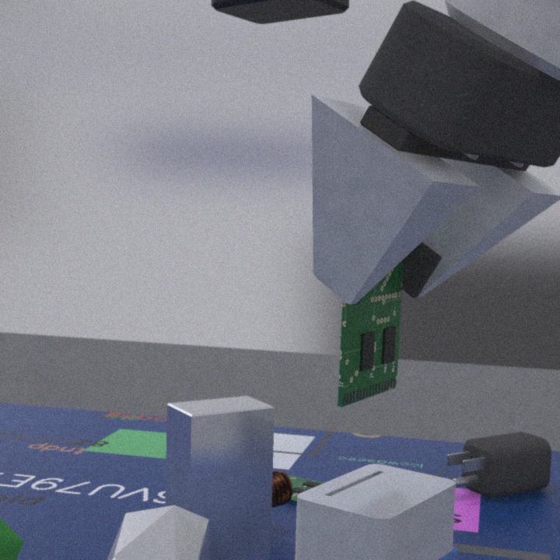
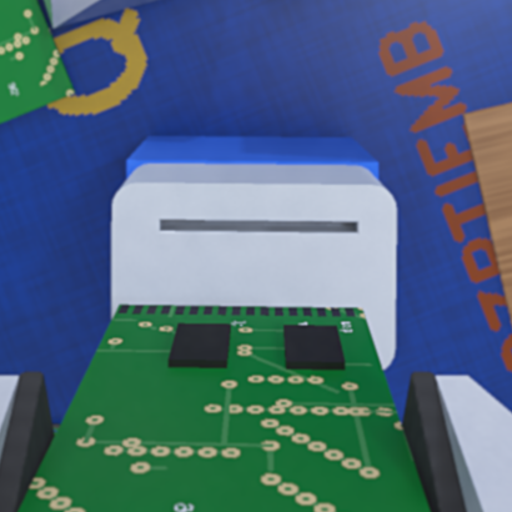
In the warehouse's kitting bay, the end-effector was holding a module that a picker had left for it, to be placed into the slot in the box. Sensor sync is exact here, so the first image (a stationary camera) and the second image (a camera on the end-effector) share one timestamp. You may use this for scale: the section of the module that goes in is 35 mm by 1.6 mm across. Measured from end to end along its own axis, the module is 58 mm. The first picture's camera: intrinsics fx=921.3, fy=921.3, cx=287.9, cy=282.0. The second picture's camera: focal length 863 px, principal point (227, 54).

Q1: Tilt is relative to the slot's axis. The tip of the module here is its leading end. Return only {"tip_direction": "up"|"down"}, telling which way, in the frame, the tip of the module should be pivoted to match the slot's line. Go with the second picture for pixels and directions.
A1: {"tip_direction": "down"}

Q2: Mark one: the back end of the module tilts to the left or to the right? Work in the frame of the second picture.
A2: left

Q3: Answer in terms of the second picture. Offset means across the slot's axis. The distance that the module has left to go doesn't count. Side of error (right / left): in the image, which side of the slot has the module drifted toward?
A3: Left

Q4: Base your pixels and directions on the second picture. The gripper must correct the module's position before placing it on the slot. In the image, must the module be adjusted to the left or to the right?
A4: To the right

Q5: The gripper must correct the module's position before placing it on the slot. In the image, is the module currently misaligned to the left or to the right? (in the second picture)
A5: To the left

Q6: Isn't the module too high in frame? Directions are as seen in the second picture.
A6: No
